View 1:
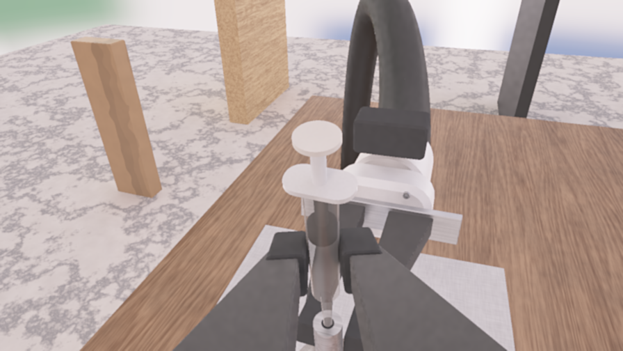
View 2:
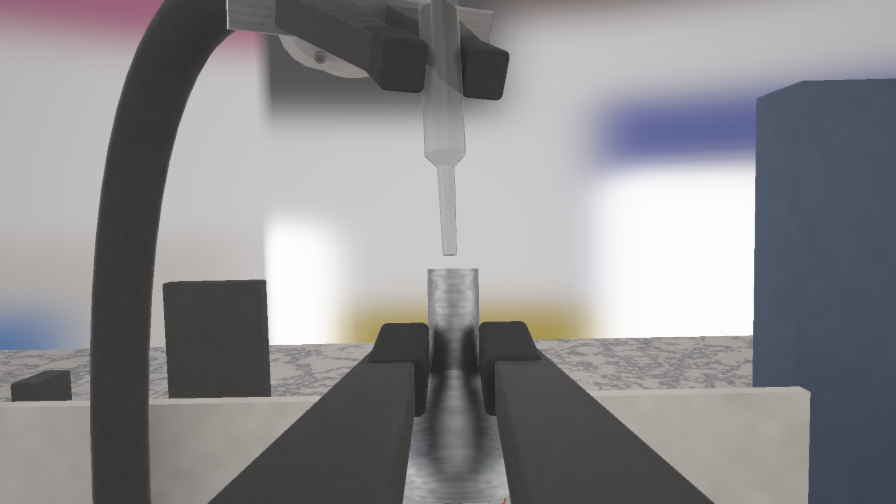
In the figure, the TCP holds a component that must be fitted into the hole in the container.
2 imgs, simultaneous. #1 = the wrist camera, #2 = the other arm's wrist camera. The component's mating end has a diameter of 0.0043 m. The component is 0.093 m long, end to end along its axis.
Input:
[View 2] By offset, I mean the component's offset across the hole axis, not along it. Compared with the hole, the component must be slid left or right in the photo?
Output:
Right
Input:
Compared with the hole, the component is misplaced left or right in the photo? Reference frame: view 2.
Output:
Left
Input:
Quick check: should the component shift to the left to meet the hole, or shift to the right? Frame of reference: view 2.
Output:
It should shift to the right.
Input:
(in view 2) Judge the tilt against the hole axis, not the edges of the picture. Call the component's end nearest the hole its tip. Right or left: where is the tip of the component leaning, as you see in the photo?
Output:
right
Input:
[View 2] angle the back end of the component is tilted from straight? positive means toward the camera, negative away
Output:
-5.8°
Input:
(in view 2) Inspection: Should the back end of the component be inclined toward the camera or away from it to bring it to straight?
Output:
The back end should be inclined 5.8° toward the camera.
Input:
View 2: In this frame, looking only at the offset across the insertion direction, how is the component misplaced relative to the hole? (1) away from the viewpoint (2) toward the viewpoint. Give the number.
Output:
1
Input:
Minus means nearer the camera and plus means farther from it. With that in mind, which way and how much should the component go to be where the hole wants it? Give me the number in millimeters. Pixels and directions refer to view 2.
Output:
-1.8 mm
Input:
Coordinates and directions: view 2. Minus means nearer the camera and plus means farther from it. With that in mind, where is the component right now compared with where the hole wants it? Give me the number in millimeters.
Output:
+1.8 mm
